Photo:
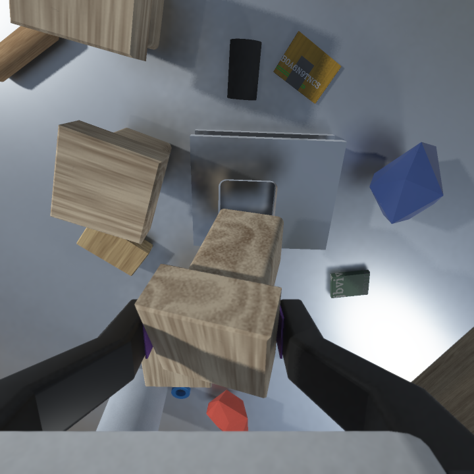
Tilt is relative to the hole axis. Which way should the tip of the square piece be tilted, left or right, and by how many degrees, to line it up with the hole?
Left, 17.4 degrees
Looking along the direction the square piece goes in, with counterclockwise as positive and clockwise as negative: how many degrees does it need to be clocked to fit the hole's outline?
-2.1°
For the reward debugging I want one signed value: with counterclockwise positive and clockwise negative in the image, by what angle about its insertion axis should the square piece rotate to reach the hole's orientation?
-2.1°
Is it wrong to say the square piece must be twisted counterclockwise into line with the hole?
Yes
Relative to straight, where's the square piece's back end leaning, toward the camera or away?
It's leaning away from the camera.
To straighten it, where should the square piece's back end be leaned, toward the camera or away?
It should be leaned toward the camera.
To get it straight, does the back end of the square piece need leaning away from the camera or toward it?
Toward the camera
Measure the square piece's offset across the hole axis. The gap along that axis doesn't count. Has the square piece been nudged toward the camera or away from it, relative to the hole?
Away from it
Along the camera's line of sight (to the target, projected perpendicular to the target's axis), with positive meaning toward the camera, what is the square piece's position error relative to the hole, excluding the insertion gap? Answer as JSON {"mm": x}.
{"mm": -2.3}
